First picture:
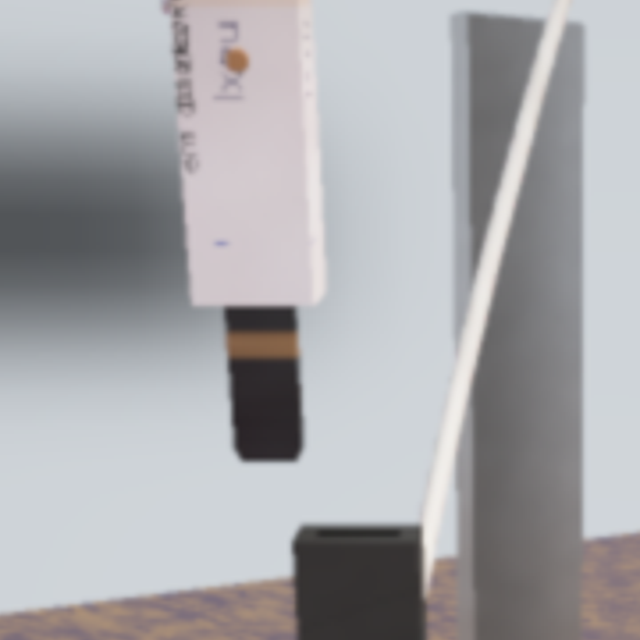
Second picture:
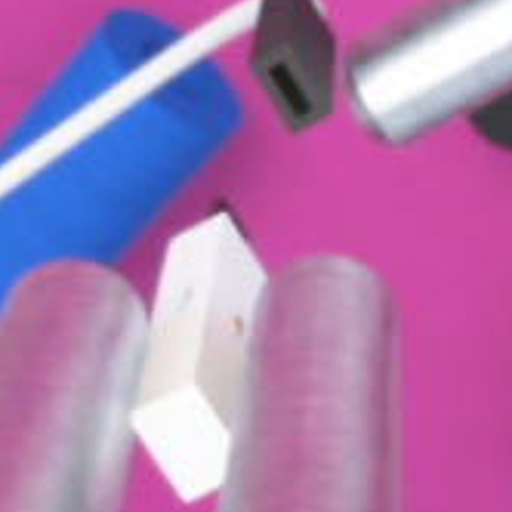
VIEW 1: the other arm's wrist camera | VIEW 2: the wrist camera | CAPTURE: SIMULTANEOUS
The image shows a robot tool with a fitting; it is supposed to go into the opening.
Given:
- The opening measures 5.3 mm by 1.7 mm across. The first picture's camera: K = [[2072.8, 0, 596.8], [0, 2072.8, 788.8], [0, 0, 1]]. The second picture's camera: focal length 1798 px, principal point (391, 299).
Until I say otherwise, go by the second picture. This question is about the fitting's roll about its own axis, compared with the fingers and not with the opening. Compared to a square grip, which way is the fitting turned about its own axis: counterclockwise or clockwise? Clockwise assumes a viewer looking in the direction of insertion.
Counterclockwise
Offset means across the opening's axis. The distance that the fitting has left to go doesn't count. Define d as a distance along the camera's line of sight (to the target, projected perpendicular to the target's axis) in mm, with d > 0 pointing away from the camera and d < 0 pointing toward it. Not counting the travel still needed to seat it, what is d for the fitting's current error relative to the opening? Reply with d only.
12.2
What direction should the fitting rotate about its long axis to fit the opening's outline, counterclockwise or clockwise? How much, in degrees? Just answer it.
Counterclockwise, 1°
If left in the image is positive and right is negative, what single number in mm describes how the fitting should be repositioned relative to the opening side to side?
-3.5 mm
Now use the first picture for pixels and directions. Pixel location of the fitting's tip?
(270, 460)
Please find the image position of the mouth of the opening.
(358, 533)
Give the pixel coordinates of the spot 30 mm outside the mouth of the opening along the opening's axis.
(335, 26)
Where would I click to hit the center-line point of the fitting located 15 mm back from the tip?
(256, 232)
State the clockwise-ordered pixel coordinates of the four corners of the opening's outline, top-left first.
(318, 529), (401, 529), (399, 537), (314, 537)
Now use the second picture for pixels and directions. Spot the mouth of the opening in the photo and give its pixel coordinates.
(290, 89)
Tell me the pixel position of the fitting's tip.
(230, 215)
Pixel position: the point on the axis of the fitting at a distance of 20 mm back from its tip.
(213, 308)
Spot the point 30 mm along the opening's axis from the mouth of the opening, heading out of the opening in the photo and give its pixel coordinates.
(274, 215)
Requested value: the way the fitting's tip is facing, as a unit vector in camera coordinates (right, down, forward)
[-0.01, -0.42, 0.91]
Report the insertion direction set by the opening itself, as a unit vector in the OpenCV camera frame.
[-0.01, -0.42, 0.91]
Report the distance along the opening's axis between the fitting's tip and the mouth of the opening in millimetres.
2.1 mm
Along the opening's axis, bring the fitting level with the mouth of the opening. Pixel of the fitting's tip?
(232, 207)
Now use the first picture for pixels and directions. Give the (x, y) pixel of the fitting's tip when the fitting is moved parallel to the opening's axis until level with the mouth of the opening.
(271, 490)
